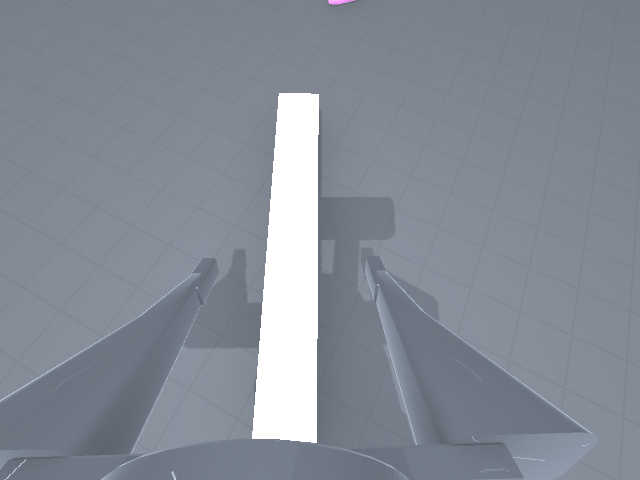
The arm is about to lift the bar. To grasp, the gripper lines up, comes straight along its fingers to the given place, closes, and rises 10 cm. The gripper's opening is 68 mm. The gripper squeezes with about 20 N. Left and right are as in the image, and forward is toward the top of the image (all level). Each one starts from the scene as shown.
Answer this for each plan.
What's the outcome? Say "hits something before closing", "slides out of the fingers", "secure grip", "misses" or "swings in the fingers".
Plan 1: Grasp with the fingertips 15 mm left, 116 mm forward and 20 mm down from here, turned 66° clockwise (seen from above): hits something before closing
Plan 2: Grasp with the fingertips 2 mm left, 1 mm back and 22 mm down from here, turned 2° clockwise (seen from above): secure grip
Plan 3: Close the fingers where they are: misses
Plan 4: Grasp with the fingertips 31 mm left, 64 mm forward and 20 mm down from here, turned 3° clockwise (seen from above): hits something before closing
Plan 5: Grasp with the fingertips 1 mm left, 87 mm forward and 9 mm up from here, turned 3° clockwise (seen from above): misses
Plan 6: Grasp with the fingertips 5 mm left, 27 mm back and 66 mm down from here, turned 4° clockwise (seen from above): hits something before closing
